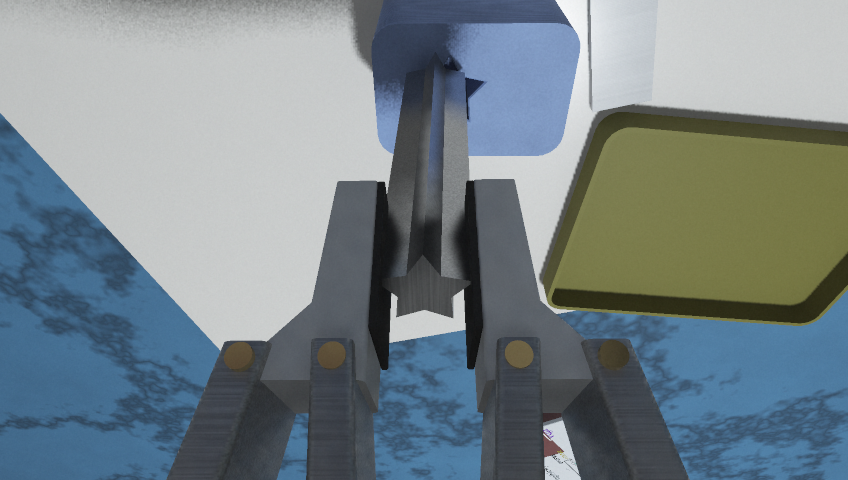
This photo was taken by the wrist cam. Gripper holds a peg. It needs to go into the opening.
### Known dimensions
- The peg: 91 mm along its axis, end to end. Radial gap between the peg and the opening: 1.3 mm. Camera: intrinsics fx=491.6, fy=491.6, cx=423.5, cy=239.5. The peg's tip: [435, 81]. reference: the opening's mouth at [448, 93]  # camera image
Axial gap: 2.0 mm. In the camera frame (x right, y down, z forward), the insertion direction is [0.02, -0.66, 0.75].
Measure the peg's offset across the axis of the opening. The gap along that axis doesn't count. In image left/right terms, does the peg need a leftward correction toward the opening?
No

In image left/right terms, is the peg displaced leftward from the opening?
Yes

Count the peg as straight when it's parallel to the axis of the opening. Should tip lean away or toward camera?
away

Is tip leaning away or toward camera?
toward

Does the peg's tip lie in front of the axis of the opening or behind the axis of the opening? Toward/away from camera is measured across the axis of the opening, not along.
In front

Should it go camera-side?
No.

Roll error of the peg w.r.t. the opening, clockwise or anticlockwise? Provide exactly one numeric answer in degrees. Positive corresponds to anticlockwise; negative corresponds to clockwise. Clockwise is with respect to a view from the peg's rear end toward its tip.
+1

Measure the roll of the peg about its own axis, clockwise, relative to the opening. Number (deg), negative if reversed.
-1

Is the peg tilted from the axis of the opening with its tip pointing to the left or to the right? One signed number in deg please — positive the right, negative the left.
+2

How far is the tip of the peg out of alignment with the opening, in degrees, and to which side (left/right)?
2 degrees, right

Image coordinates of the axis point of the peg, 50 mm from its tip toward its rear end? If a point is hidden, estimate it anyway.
[430, 168]

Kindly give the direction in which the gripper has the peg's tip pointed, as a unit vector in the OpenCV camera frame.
[0.04, -0.68, 0.73]

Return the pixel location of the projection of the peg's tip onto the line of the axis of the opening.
[448, 95]

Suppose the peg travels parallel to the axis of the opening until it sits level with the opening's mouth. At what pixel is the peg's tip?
[435, 79]

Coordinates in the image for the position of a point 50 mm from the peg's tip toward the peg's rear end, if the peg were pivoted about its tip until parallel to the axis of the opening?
[436, 163]
